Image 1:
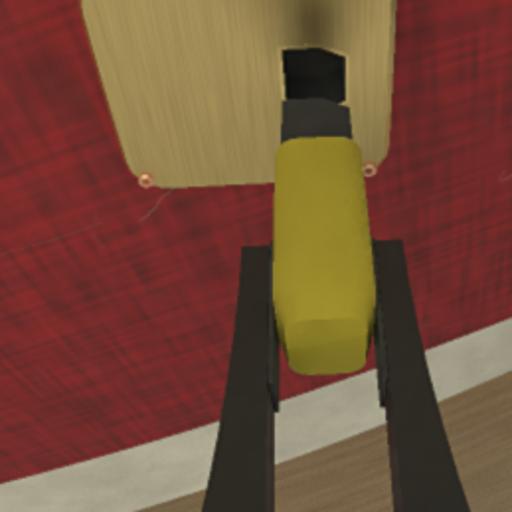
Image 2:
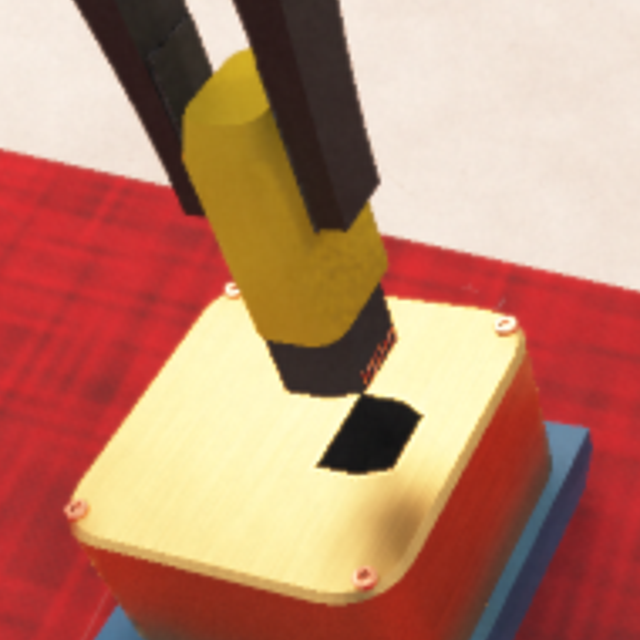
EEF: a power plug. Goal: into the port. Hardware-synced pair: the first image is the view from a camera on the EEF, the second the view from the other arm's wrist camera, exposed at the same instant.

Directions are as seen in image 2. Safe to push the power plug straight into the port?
Yes. It's lined up and straight, so guide it straight in.
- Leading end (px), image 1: (317, 130)
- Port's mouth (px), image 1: (314, 80)
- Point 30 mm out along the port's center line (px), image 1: (318, 168)
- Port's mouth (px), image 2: (372, 435)
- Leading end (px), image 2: (346, 361)
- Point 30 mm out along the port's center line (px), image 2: (327, 310)
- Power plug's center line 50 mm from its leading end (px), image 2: (253, 109)
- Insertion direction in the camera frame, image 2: [0.25, 0.64, 0.73]
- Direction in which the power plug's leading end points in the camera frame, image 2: [0.25, 0.63, 0.73]
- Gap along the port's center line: 18.4 mm
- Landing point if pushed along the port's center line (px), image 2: (373, 435)
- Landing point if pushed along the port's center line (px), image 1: (314, 79)
